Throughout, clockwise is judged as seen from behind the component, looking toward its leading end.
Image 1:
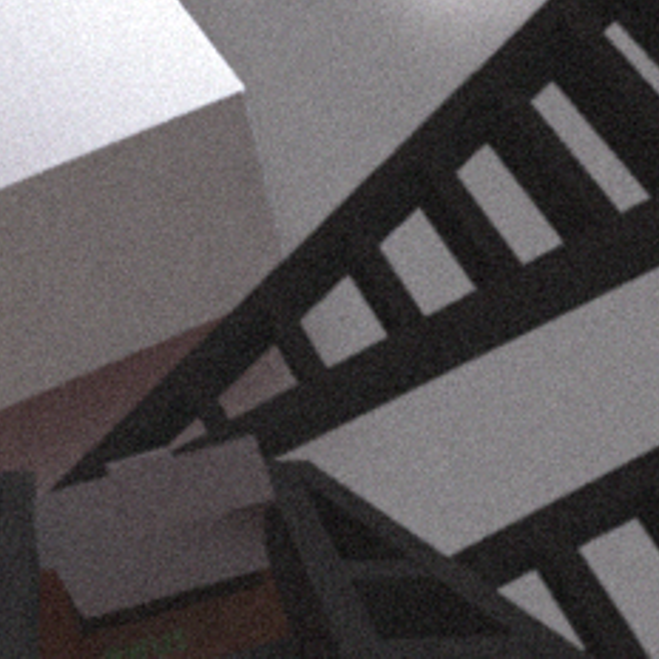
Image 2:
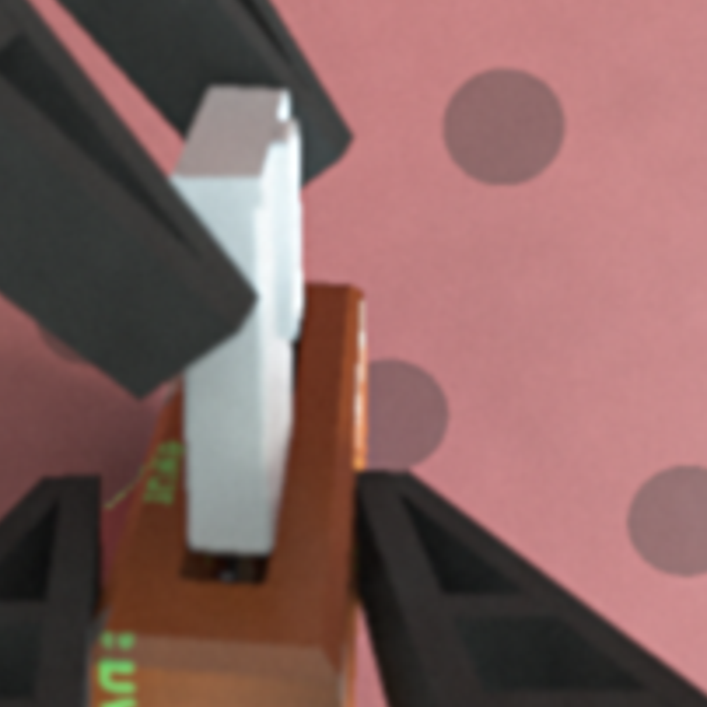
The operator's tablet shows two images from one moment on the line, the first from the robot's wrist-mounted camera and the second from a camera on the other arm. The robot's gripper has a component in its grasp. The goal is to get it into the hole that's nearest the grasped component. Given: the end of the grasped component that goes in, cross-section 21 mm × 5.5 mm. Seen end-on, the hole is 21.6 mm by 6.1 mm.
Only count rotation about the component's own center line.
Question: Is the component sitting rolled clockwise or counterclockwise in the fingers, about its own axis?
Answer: counterclockwise
